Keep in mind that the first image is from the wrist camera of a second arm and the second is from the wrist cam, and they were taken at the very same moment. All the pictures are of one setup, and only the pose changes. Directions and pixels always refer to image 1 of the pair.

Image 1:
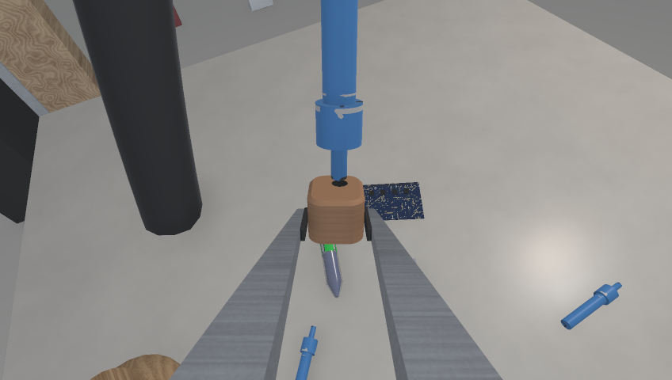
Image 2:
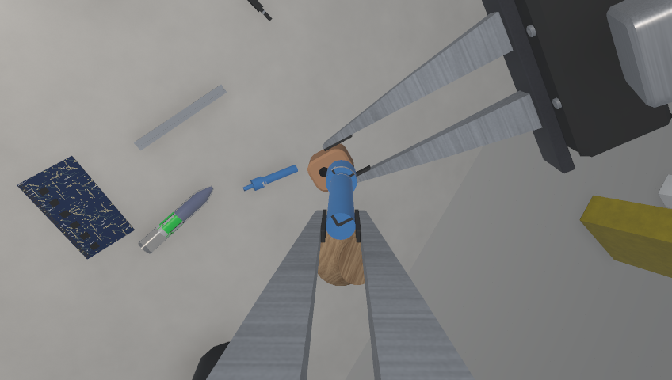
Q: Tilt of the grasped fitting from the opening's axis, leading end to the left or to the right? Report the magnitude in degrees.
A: 0 degrees

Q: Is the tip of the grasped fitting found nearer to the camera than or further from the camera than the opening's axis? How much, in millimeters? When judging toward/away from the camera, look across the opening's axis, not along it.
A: Nearer, 10.3 mm
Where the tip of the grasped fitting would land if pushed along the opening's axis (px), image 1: (338, 196)
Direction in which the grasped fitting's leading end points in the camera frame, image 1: [0.00, 0.90, 0.43]

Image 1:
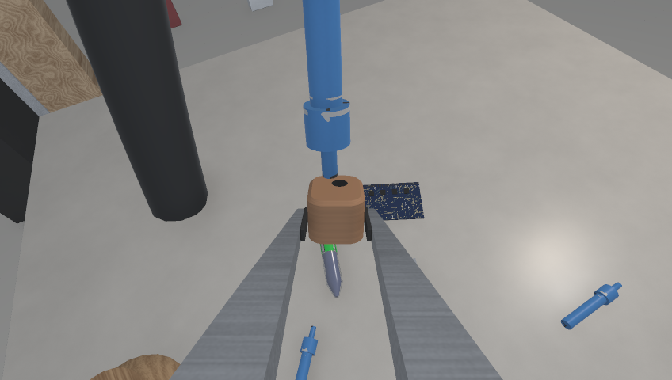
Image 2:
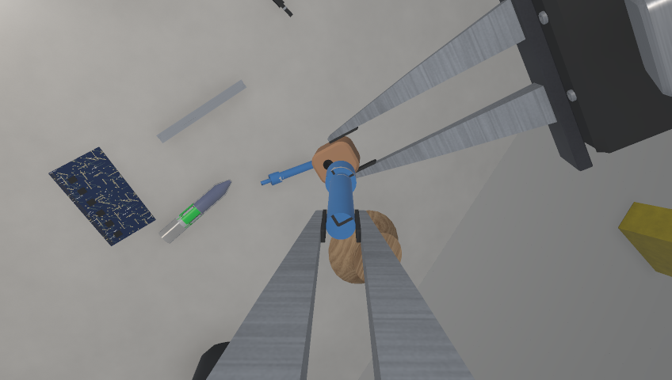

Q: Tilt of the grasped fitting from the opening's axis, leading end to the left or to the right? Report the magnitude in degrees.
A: Right, 2 degrees

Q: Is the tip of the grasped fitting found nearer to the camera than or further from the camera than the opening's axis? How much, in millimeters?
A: Nearer, 6.2 mm
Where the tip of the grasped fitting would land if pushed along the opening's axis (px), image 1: (330, 190)
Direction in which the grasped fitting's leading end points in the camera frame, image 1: [0.04, 0.87, 0.50]

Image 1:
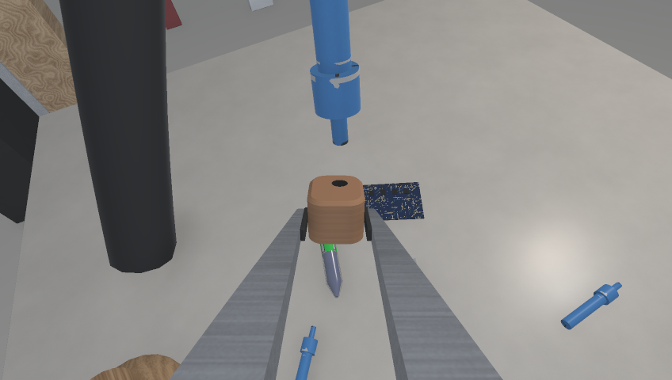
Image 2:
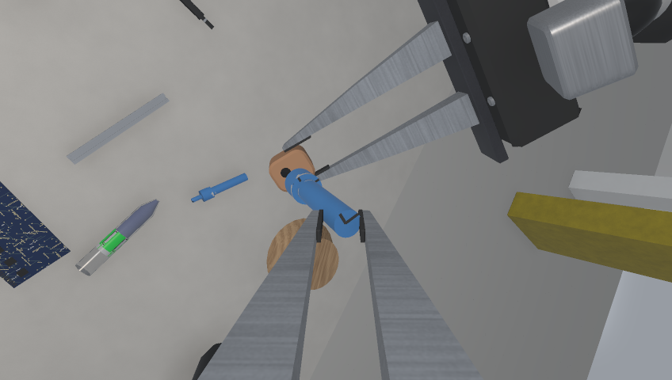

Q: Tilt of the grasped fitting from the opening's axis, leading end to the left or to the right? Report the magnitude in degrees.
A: Right, 4 degrees

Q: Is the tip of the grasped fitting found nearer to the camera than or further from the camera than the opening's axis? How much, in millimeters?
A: Nearer, 3.9 mm
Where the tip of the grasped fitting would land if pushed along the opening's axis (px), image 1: (340, 187)
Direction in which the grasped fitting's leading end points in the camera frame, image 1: [0.08, 0.79, 0.61]

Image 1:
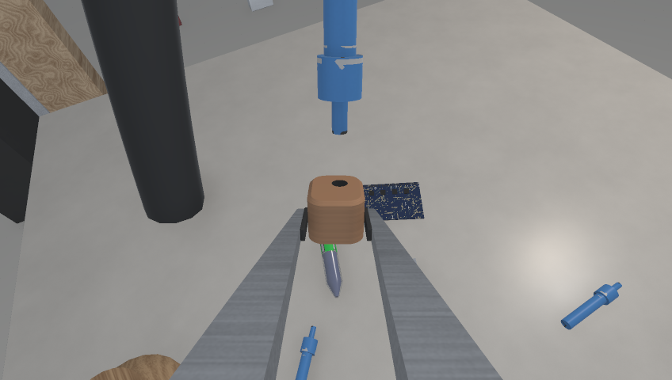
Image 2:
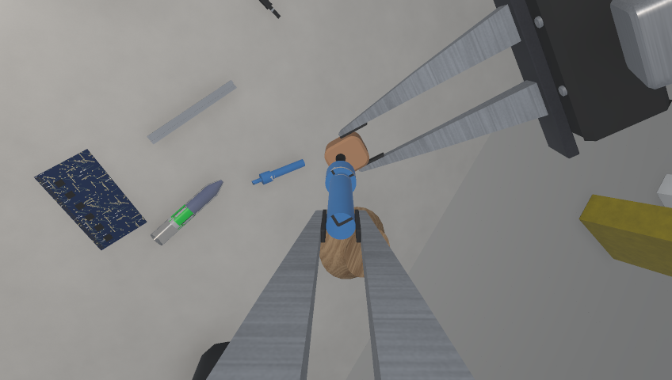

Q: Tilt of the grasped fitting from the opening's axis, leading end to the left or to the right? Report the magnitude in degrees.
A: 0 degrees

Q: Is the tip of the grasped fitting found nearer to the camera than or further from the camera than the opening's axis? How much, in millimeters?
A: 0.0 mm
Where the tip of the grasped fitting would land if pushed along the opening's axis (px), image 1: (339, 183)
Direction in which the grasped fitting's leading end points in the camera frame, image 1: [0.00, 0.90, 0.43]
